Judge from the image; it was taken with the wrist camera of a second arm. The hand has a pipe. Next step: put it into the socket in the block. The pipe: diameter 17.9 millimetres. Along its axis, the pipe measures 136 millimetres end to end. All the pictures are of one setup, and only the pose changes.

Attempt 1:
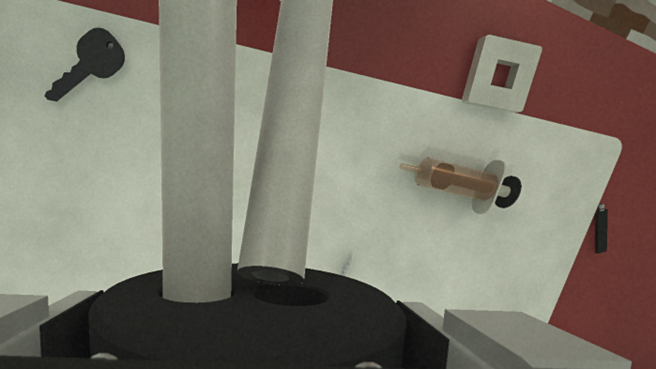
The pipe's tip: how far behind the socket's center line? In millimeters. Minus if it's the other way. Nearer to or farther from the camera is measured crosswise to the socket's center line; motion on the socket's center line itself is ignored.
-0.3
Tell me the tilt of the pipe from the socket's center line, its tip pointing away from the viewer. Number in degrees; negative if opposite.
-29.0
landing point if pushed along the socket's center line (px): (269, 292)

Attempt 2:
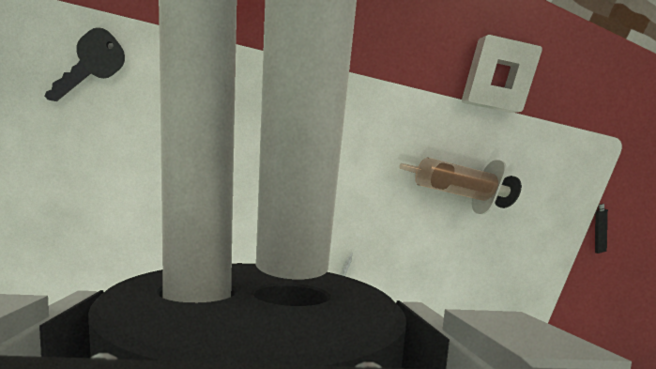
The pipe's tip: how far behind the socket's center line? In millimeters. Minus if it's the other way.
-6.0
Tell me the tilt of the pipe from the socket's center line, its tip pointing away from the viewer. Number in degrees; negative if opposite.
+9.0
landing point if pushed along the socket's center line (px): (290, 300)

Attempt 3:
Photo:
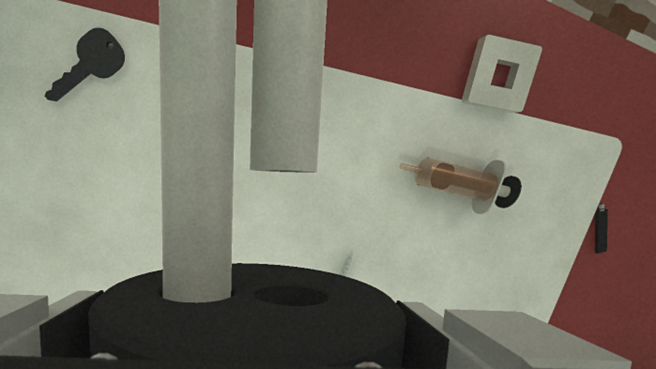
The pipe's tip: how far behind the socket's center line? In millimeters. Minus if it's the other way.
+5.4
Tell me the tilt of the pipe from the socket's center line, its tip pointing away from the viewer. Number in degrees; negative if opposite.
0.0
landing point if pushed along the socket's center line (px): (278, 287)
